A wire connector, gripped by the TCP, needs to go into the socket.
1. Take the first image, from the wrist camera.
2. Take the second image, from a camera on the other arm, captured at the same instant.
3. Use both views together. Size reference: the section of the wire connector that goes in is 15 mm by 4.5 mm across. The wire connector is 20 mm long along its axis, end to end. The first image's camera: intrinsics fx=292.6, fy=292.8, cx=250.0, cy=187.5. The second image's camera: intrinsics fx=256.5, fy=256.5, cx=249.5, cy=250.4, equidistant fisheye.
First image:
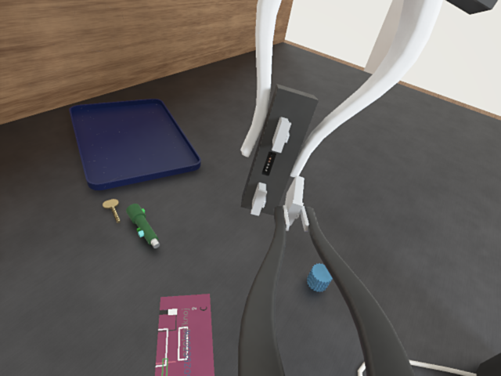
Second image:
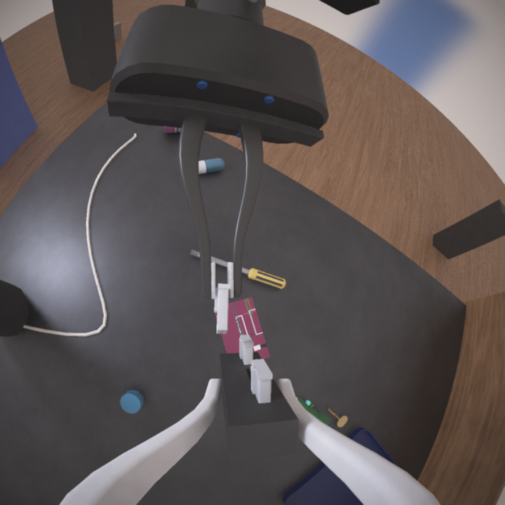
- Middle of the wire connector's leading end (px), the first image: (295,185)
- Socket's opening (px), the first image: (268,163)
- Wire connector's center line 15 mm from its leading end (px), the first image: (292,206)
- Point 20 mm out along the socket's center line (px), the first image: (269,178)
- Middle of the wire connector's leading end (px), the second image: (221,332)
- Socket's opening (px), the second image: (252,374)
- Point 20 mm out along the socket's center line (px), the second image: (252,334)
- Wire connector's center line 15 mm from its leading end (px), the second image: (222,300)
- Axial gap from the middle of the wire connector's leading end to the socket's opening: 22 mm
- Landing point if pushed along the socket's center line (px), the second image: (223,375)
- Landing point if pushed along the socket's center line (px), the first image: (291,169)

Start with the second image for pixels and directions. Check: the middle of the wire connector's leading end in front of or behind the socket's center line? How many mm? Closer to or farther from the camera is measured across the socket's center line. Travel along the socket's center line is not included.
2 mm in front

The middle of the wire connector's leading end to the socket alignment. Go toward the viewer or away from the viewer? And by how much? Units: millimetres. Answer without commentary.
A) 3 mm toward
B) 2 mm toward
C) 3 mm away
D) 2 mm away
D

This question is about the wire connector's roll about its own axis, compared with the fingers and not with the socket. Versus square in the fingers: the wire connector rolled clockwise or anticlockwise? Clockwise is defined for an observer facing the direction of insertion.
Clockwise

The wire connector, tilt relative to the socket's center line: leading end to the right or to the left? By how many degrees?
1.8 degrees left

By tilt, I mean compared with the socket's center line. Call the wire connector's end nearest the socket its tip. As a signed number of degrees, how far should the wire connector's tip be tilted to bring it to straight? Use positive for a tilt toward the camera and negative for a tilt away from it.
-20.4°

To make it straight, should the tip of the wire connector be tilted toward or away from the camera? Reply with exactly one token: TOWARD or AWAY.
AWAY

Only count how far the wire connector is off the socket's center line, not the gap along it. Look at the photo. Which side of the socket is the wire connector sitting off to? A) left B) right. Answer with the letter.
A

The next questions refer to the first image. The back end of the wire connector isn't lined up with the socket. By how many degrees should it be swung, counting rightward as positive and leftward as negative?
+12.2°

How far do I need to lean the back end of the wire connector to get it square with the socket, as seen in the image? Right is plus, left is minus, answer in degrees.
12.2°
